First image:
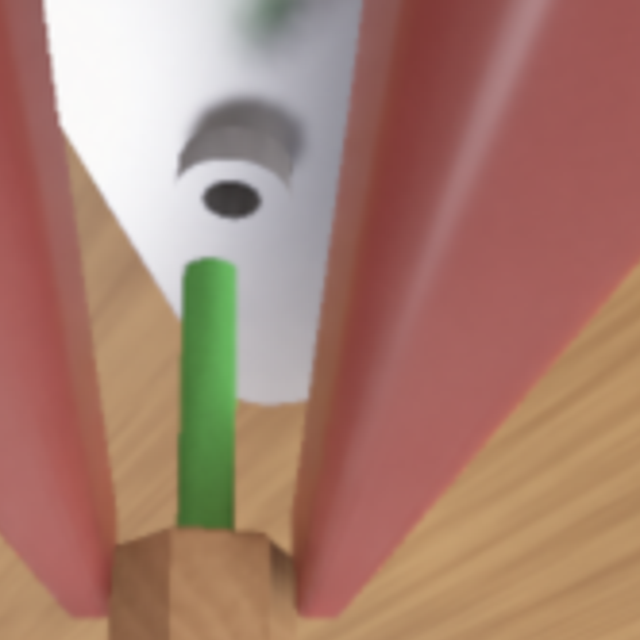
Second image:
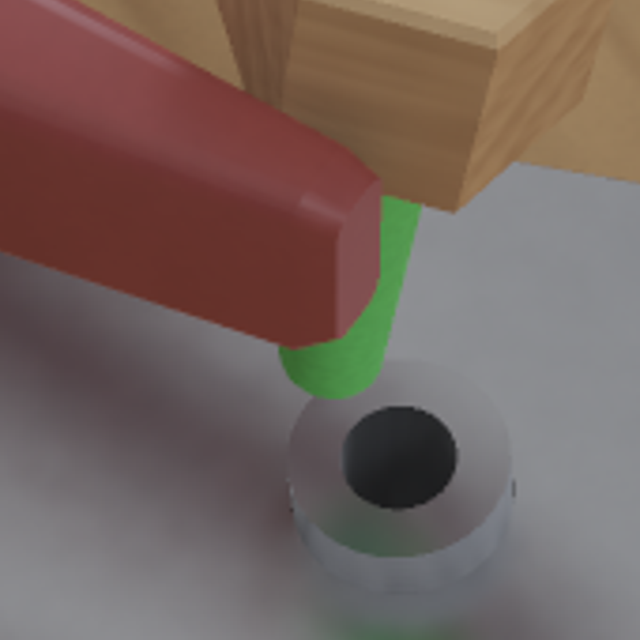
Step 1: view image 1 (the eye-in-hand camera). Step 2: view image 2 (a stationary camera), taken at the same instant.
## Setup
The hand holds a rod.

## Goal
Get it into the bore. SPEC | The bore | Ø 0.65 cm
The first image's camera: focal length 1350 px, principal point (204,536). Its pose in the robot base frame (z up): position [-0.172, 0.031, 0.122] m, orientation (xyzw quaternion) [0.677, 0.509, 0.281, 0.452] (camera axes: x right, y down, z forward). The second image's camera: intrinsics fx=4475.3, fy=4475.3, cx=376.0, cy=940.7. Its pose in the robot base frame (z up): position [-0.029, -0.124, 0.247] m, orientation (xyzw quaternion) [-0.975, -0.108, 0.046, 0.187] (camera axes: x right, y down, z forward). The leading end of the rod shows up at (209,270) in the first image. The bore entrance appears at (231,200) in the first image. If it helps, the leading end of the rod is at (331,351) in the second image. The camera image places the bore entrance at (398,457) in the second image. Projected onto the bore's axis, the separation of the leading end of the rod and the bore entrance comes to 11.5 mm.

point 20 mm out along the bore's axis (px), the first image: (217,356)
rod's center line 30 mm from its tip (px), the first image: (205,553)
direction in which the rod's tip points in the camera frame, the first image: [0.02, -0.96, 0.29]
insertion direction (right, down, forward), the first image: [0.08, -0.90, 0.43]
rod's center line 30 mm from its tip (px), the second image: (399,53)
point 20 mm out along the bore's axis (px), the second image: (381,272)
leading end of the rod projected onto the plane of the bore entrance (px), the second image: (343,454)
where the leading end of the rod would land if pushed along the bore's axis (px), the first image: (218,181)

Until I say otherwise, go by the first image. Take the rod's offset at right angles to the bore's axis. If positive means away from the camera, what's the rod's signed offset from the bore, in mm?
-3 mm

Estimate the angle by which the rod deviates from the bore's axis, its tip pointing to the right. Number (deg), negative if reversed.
-4

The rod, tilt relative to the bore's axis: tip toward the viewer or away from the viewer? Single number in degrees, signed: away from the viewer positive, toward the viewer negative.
-9

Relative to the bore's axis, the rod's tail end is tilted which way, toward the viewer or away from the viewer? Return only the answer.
away

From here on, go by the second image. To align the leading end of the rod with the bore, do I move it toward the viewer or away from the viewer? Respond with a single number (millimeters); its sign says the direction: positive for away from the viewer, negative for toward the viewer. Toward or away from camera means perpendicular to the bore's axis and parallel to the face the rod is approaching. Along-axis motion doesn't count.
-1
